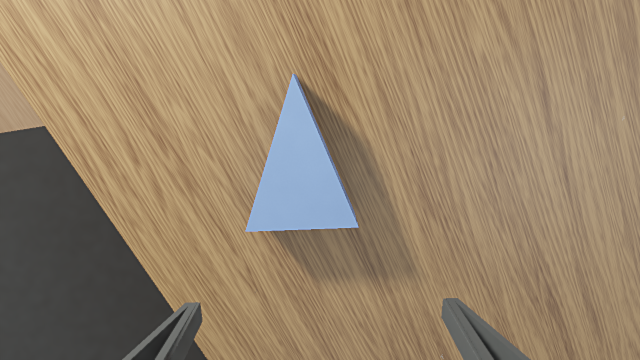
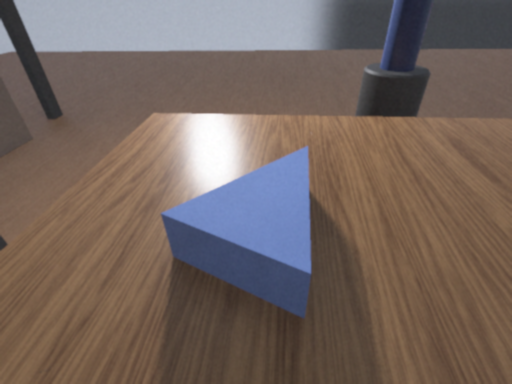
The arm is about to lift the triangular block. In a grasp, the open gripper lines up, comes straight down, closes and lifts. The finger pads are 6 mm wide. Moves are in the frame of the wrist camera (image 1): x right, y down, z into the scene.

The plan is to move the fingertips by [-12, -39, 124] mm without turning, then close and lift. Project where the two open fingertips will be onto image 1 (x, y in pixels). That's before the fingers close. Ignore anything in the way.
[249, 179] and [356, 177]

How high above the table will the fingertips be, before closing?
23 mm

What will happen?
It's held firmly, and lifts cleanly.

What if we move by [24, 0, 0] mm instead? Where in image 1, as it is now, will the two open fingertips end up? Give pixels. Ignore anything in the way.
[282, 311] and [522, 307]

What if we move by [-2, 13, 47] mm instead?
[236, 300] and [399, 297]

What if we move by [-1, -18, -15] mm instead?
[177, 262] and [460, 257]
